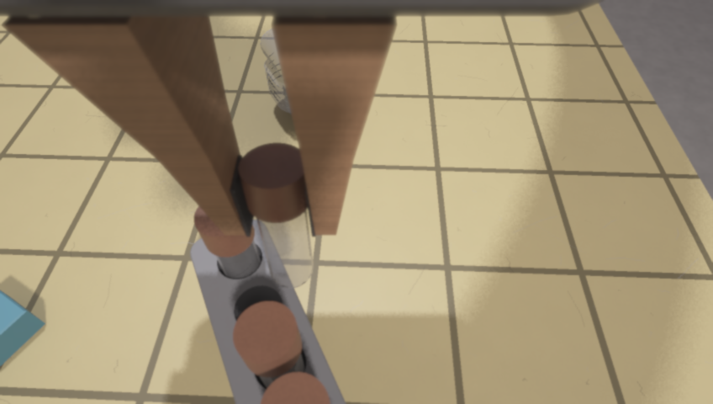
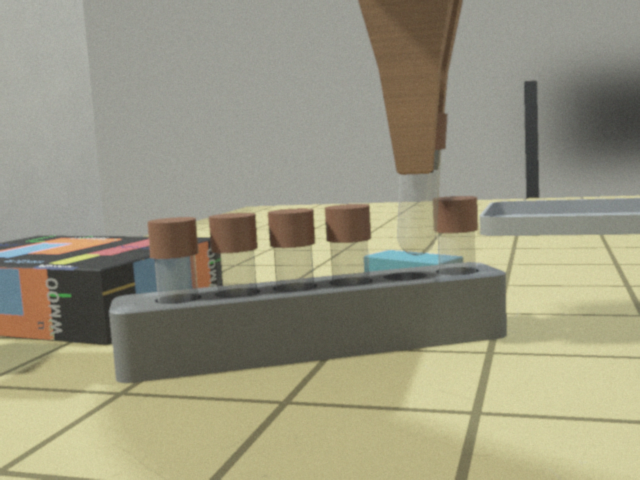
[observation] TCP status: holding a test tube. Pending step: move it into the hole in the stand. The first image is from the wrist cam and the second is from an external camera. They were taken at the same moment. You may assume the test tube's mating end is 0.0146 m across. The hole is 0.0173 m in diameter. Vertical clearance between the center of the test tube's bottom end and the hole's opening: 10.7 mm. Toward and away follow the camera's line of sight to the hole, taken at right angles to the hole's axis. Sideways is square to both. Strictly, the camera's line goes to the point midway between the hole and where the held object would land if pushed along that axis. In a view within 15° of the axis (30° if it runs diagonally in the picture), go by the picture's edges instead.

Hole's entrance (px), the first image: (258,307)
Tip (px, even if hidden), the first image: (293,277)
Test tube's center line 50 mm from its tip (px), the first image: (274,171)
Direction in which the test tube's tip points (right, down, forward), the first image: [-0.01, 0.68, 0.73]
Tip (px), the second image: (415,254)
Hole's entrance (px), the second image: (404,276)
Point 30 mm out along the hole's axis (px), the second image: (401,200)
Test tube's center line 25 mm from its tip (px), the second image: (419,188)
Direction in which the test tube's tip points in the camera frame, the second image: [-0.03, 0.99, 0.16]
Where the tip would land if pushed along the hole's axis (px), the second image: (416,283)
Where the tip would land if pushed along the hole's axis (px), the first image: (296,291)
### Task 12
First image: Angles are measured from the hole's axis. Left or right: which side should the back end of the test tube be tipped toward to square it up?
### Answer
Left
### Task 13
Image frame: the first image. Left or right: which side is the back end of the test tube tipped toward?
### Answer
Right
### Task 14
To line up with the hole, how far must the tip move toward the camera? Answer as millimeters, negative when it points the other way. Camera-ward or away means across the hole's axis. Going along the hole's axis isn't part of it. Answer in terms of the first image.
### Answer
0.6
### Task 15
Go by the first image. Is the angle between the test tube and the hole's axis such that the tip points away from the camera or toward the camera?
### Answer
Toward
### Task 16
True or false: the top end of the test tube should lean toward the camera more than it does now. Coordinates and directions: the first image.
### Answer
True
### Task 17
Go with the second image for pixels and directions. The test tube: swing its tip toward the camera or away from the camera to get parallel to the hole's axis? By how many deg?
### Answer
Toward, 1 degree
